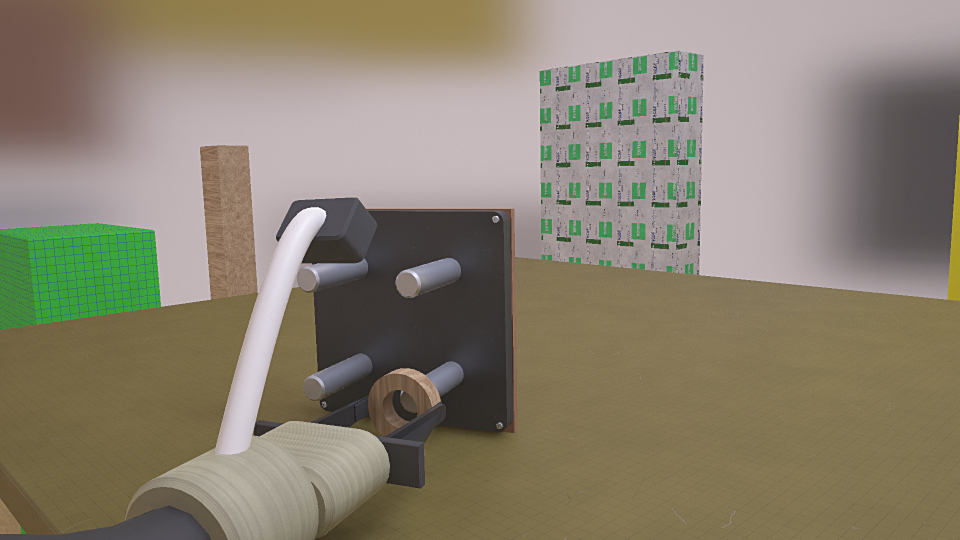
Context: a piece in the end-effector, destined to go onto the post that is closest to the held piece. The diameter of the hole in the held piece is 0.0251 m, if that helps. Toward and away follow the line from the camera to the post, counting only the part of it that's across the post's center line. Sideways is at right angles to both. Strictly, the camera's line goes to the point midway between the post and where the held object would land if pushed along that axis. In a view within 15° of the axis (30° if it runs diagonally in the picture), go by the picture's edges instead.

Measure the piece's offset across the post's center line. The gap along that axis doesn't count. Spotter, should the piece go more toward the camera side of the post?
Yes
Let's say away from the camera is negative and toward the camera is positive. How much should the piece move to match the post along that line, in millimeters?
+1.8 mm
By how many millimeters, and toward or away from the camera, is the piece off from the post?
1.8 mm away from the camera.
